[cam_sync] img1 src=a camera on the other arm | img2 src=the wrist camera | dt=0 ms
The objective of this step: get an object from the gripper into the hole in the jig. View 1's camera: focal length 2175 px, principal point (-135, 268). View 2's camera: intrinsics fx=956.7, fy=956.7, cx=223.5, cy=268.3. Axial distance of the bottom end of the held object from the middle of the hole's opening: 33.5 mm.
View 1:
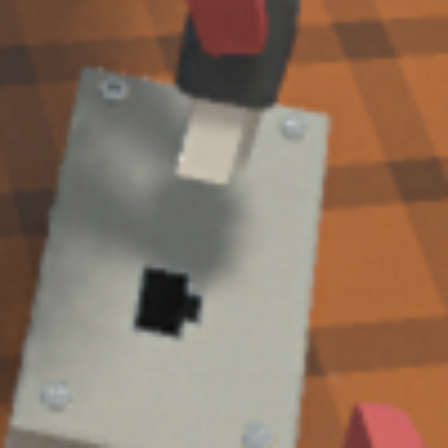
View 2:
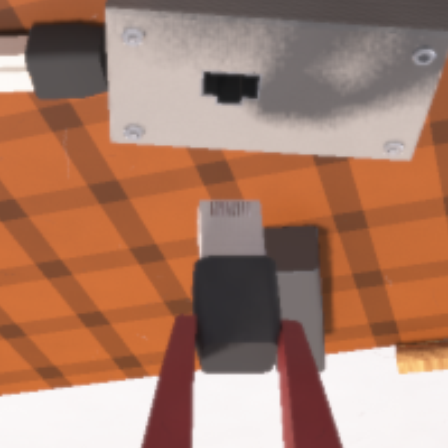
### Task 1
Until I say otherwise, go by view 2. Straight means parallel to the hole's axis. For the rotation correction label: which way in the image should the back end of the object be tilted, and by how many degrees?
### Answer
Left, 4°
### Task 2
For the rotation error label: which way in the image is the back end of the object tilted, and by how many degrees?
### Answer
Right, 4°
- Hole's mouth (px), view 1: (162, 301)
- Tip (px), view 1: (205, 150)
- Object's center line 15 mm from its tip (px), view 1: (228, 67)
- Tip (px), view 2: (228, 209)
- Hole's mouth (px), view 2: (230, 85)
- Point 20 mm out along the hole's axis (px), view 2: (229, 156)
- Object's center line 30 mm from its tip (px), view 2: (238, 345)
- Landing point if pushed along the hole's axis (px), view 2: (230, 85)
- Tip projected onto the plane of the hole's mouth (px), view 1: (161, 301)
